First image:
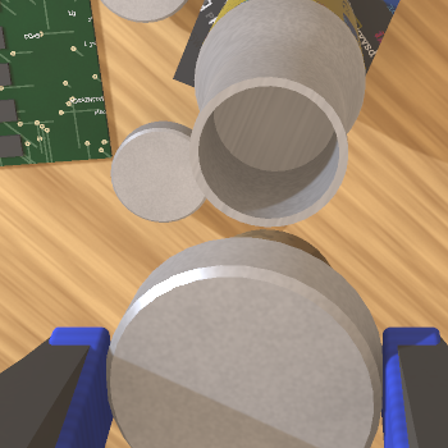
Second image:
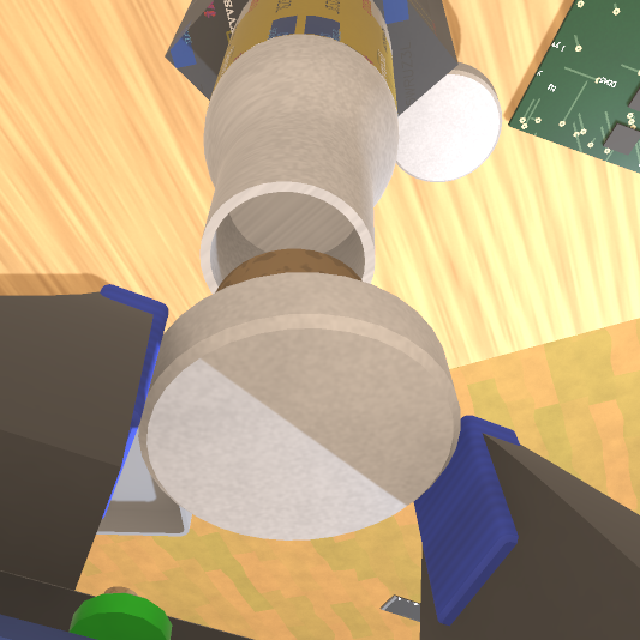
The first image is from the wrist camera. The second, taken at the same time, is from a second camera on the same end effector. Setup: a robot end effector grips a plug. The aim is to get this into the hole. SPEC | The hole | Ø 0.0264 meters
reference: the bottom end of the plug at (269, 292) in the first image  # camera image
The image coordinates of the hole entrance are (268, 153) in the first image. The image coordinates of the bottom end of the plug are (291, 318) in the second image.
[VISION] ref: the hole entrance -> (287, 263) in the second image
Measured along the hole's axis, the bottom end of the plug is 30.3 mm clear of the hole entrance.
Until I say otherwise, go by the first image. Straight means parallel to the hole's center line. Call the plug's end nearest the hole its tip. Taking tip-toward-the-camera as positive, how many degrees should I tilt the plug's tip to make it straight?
-2 degrees
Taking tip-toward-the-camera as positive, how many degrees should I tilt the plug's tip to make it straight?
-2 degrees
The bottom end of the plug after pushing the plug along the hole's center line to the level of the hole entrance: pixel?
(279, 207)
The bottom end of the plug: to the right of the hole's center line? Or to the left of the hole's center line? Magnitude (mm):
Right, 3.3 mm
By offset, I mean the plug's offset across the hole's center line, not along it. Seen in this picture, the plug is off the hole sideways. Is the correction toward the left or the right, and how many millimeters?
Toward the left, 3.3 mm
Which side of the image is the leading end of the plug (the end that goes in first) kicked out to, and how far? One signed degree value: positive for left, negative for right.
-6°
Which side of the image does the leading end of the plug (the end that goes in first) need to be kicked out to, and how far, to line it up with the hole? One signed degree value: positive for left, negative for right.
6°
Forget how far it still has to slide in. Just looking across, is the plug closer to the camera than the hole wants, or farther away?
farther away
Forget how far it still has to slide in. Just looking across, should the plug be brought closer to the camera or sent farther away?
closer
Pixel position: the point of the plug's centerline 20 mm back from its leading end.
(245, 377)
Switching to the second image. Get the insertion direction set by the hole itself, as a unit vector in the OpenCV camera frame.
[0.07, -0.70, 0.71]
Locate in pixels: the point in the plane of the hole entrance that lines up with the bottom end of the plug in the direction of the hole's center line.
(302, 206)
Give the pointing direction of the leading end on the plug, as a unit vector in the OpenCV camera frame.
[-0.03, -0.71, 0.70]
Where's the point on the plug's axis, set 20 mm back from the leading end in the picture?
(298, 425)
